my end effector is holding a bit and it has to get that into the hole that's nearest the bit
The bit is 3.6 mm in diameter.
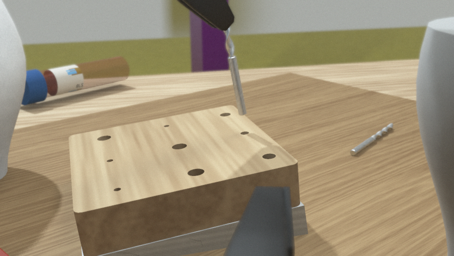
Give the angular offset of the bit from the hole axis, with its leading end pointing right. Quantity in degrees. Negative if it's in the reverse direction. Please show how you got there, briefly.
Leading end at (242, 114)
30 mm back along its center line: (230, 48)
If it were straight, that would be at (236, 48)
The difference has a component of 6.3 px left
At about 2.33 px/mm, that's 6.3 / 2.33 = 2.7 mm
Its rear end leans asin(2.7 / 30) = 5° that way, so its leading end points right
Answer: 5
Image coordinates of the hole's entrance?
(244, 133)
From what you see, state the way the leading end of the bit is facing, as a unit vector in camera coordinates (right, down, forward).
[0.19, 0.95, 0.27]
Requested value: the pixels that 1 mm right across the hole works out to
2.2
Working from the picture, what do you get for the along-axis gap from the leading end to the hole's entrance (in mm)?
8.1 mm
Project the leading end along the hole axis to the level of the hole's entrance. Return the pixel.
(244, 131)
